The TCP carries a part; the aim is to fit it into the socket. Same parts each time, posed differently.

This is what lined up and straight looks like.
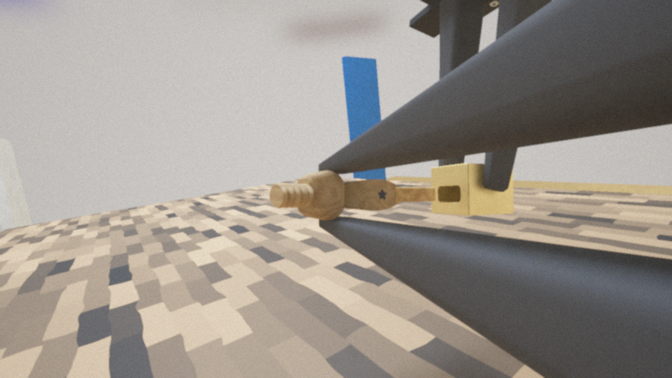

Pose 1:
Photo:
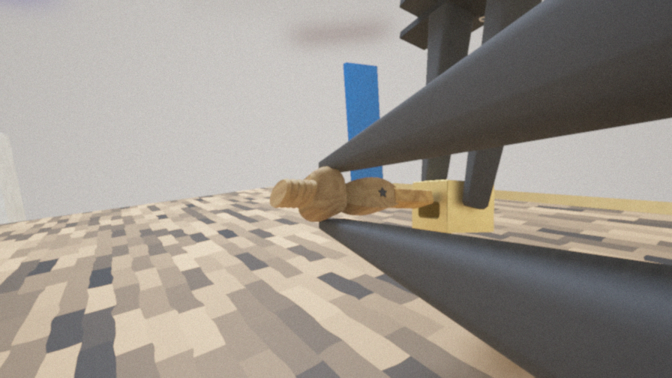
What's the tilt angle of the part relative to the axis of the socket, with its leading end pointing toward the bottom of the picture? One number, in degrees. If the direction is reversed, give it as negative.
0.6
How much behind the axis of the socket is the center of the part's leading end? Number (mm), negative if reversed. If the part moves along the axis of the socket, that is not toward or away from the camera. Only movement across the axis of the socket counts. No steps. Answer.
0.1
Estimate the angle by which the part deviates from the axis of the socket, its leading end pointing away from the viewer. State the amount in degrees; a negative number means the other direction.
2.7

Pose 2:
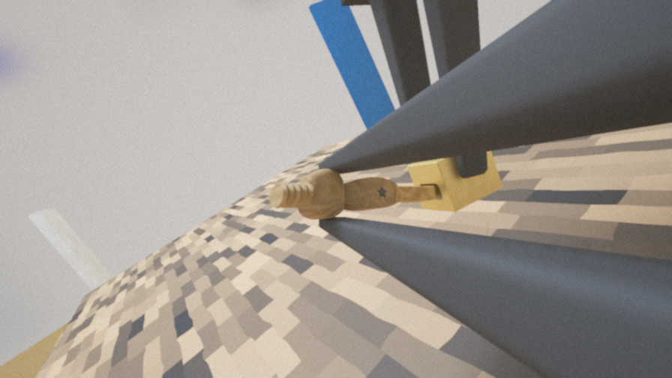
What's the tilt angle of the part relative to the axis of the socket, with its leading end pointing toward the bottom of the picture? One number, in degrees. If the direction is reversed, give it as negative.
19.9
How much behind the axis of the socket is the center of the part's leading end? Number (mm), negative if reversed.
0.0
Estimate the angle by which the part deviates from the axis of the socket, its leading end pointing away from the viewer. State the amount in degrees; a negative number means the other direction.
11.6

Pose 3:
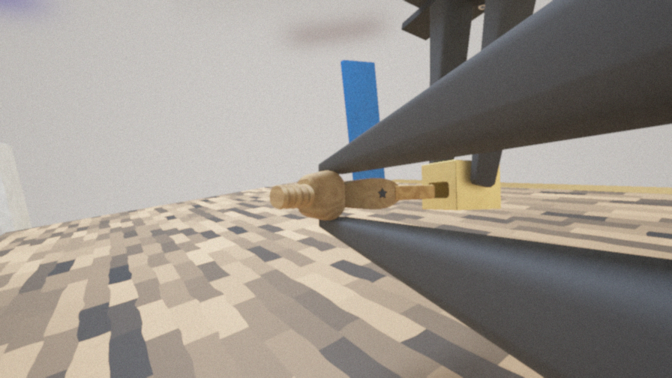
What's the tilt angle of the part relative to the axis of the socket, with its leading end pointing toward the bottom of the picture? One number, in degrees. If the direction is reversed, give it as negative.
-1.3
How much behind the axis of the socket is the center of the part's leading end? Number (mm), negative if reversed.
-5.6
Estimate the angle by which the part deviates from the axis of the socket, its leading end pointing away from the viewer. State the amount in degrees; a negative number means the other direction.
0.8

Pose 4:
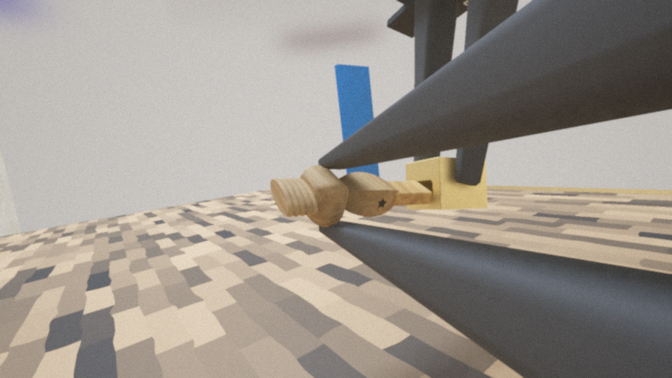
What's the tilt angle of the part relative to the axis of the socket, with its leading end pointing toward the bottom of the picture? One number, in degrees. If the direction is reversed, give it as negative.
-1.0
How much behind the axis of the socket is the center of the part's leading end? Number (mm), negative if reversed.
-0.7
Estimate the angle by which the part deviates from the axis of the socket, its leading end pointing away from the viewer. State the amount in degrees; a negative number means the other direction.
3.8

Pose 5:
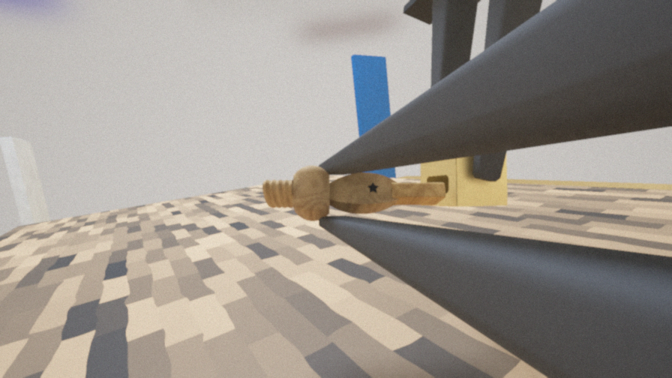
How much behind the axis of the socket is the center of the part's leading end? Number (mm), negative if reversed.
-11.5
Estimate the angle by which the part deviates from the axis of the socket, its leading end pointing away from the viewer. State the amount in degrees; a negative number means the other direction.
-19.4
